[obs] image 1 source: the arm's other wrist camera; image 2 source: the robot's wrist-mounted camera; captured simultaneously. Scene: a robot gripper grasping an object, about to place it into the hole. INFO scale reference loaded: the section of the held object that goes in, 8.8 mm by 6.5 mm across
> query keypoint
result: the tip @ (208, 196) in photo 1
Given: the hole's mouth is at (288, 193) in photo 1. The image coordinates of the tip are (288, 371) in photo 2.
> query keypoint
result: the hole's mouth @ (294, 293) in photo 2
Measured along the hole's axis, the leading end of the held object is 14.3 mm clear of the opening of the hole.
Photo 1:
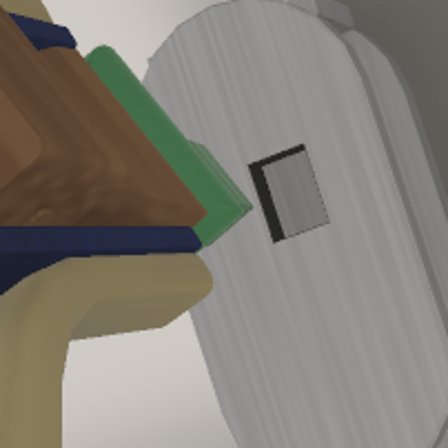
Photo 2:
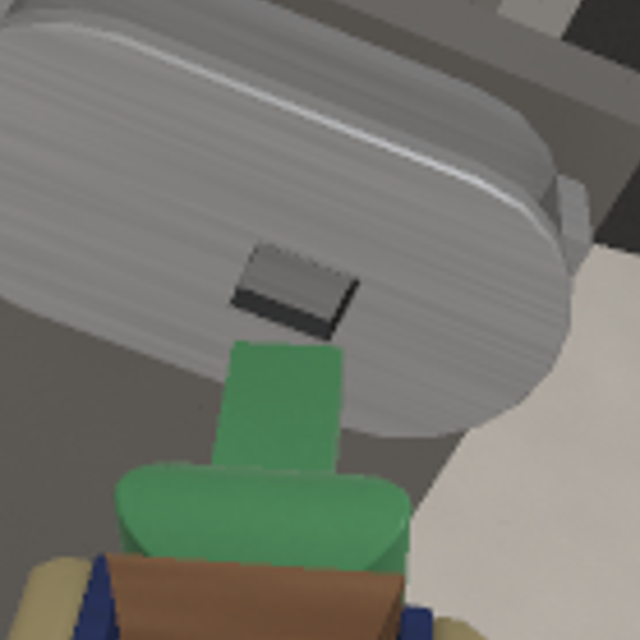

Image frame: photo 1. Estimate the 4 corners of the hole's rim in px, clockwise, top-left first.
(248, 165), (303, 144), (328, 221), (274, 241)

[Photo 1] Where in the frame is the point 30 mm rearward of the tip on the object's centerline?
(53, 156)

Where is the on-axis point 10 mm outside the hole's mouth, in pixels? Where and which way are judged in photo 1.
(247, 190)

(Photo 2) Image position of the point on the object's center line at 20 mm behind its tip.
(262, 569)

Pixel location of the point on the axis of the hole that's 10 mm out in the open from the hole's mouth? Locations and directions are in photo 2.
(283, 359)

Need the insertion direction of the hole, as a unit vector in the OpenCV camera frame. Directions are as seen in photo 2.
[0.12, -0.61, 0.78]

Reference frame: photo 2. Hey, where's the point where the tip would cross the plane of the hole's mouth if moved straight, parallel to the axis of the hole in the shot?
(304, 273)

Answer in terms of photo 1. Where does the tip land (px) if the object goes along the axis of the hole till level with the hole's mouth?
(270, 199)

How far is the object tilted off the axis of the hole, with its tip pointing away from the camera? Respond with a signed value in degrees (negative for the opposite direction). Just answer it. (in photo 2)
-7

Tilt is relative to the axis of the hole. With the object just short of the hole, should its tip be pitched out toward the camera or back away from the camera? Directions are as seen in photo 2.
Back away from the camera

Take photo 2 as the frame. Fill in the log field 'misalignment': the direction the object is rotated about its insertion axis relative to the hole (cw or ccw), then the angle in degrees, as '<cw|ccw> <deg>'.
ccw 22

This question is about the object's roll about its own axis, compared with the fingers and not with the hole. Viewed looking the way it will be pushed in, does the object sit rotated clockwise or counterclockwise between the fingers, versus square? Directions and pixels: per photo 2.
counterclockwise

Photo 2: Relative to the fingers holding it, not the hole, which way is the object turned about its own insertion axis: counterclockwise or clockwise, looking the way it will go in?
Counterclockwise

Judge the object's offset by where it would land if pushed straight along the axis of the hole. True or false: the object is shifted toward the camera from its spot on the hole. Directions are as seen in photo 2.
True

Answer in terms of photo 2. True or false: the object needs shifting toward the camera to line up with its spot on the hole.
False

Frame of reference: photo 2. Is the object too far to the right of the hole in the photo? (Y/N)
Y

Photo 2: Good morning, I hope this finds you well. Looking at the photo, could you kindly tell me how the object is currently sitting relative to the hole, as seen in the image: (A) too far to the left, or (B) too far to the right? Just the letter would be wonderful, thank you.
B
